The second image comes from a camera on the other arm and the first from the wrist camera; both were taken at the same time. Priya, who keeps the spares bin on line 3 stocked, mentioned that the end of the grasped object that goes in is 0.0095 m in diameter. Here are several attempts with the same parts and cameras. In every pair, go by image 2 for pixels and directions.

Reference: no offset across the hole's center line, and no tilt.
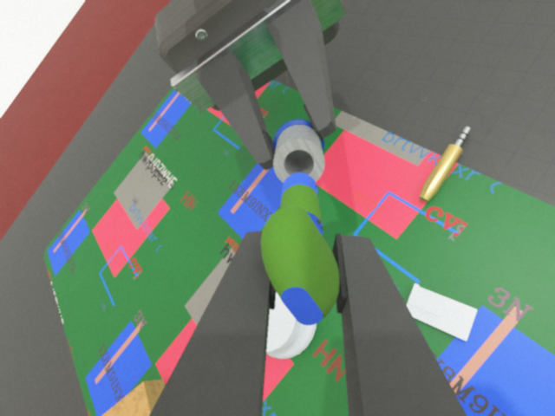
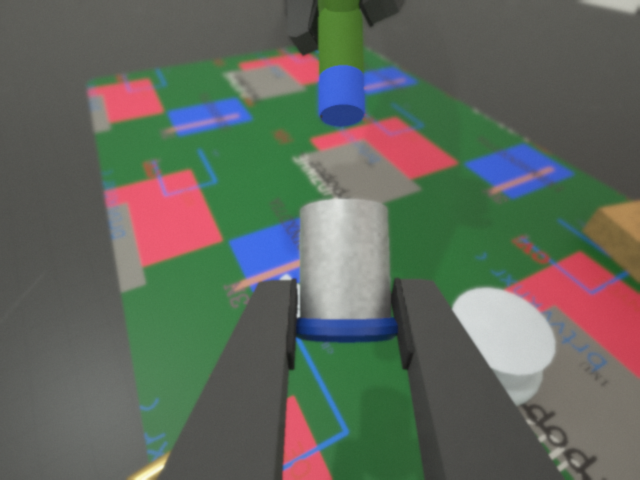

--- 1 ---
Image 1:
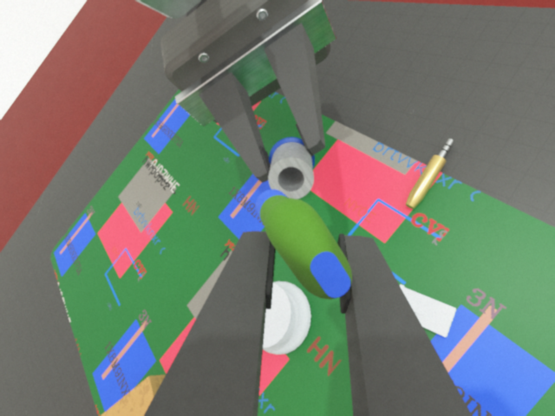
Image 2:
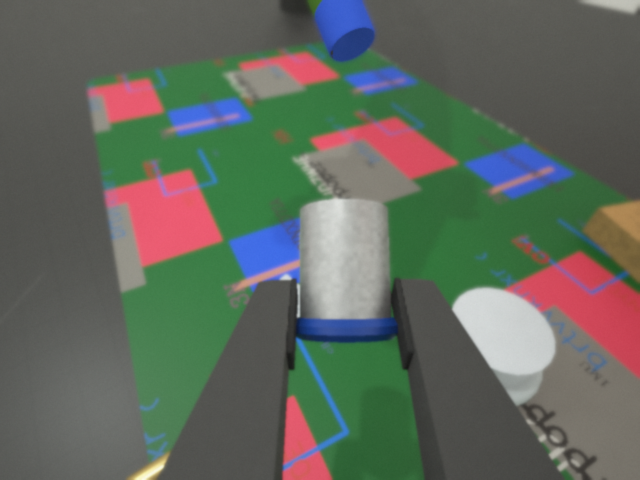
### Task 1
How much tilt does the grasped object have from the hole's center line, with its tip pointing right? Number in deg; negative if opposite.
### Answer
20
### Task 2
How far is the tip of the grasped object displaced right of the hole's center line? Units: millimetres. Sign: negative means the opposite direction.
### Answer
2.4
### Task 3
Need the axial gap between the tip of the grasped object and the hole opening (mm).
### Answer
31.0 mm

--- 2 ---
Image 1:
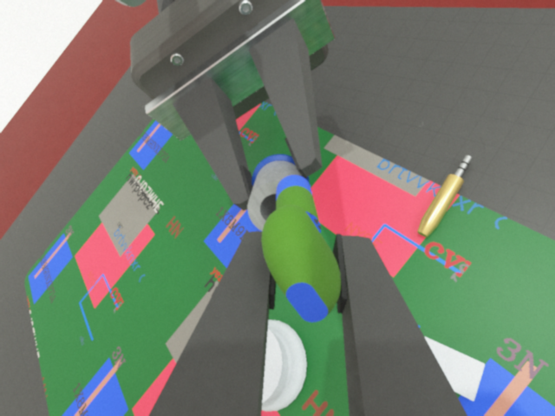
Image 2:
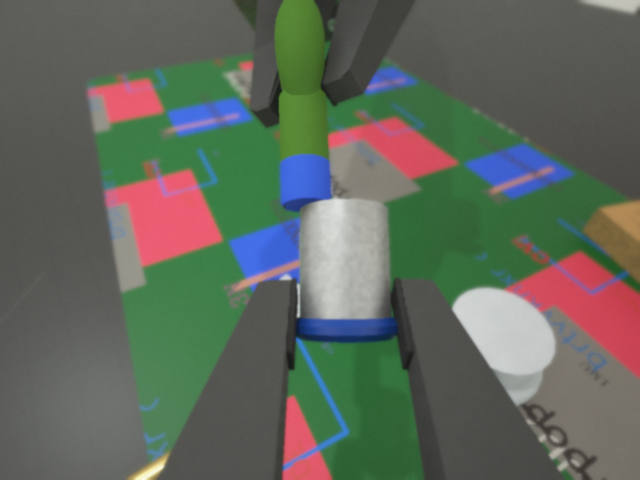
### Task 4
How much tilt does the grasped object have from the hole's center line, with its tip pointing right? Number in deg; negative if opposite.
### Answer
2
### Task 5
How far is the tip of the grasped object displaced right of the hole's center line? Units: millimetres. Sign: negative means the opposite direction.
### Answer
-7.0
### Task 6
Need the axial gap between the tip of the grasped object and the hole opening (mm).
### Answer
0.4 mm

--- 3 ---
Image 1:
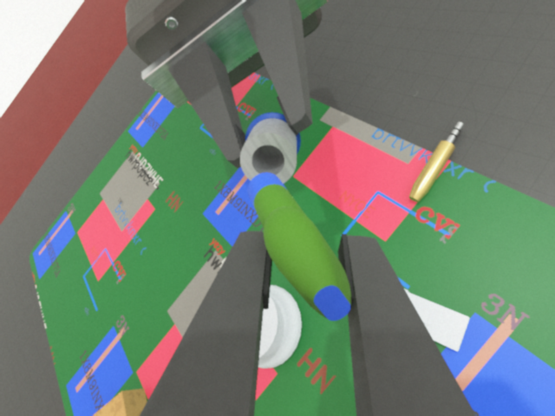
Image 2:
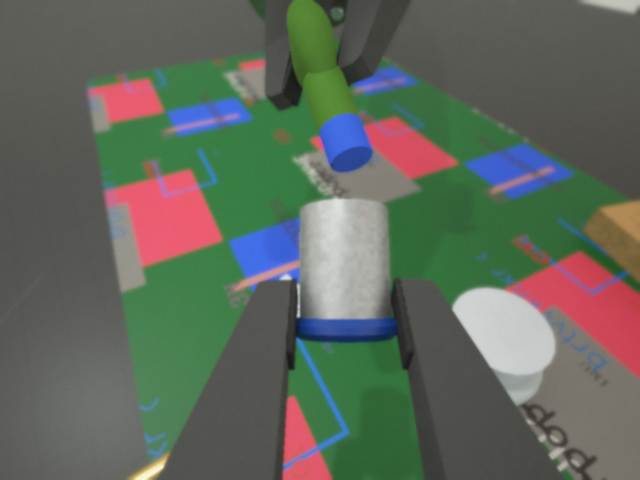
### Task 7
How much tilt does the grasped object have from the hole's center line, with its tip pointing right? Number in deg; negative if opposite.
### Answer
16
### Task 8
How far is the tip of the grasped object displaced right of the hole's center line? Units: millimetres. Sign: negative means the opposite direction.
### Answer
1.9
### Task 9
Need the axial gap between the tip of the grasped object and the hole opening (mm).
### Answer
11.7 mm
